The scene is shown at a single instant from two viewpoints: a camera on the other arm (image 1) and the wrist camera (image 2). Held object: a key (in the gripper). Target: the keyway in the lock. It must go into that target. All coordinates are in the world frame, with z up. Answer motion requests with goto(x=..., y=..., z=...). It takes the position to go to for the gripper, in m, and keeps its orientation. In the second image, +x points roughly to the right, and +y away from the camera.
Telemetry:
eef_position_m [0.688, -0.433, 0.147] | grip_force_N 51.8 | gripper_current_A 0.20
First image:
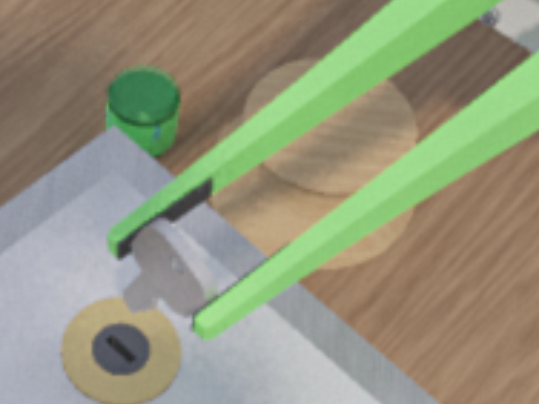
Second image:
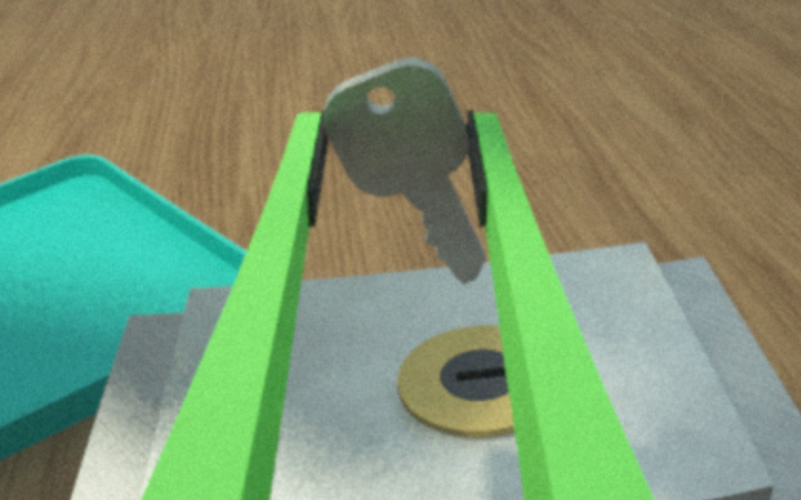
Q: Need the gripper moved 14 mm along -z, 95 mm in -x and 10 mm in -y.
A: goto(x=0.593, y=-0.443, z=0.133)
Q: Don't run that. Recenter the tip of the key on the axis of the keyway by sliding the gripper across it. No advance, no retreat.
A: goto(x=0.689, y=-0.432, z=0.147)
